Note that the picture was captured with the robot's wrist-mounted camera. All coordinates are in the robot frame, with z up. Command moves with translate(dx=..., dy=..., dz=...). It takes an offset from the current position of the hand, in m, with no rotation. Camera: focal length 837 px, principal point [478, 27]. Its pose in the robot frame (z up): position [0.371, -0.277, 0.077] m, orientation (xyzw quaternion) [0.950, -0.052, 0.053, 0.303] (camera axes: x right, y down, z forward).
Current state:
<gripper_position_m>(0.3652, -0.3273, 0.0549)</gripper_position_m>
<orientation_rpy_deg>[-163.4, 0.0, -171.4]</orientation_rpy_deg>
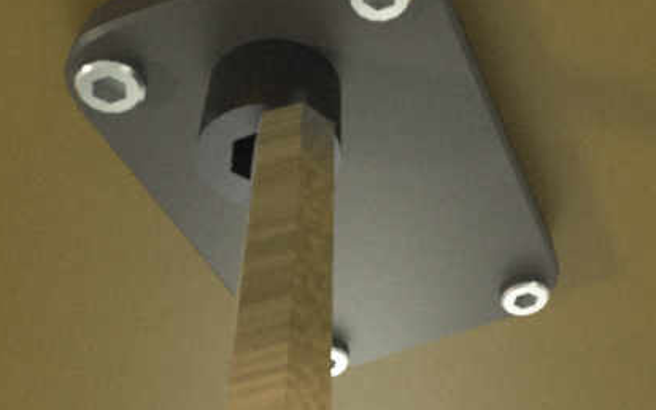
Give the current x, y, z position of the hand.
(0.3652, -0.3273, 0.0549)
